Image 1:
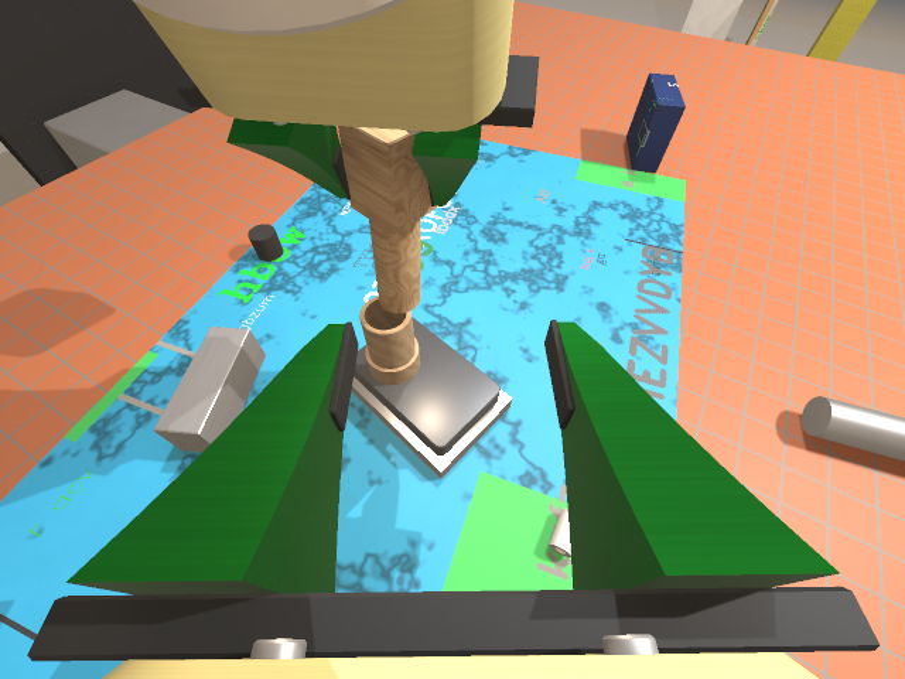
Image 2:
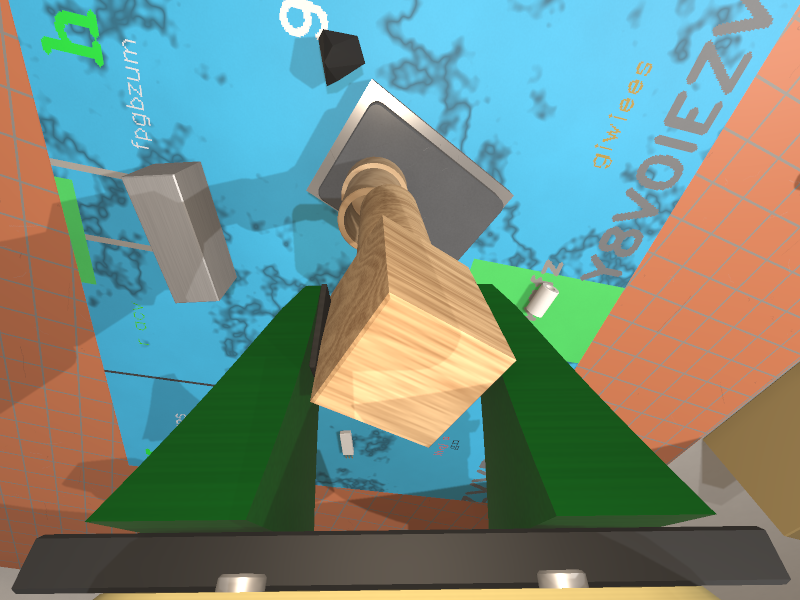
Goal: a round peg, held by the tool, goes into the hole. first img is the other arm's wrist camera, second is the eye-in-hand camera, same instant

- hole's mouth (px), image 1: [385, 313]
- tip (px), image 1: [399, 297]
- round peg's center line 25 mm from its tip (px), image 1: [397, 258]
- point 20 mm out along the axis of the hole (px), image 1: [380, 285]
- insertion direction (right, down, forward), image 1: [-0.01, 0.59, 0.81]
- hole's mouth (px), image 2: [371, 222]
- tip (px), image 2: [389, 213]
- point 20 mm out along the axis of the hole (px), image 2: [369, 243]
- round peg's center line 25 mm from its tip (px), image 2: [392, 240]
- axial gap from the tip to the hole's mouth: 6.6 mm
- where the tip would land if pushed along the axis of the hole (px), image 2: [389, 207]
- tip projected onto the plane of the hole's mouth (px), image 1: [400, 306]
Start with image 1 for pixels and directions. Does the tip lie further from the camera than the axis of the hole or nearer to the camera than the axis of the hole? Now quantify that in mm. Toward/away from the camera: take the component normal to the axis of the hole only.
further, 3.1 mm
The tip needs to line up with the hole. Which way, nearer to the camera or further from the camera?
nearer
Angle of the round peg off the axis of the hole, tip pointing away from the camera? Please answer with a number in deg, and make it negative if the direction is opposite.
0
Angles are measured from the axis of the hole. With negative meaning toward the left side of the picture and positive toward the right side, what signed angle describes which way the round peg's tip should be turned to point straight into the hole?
+3°
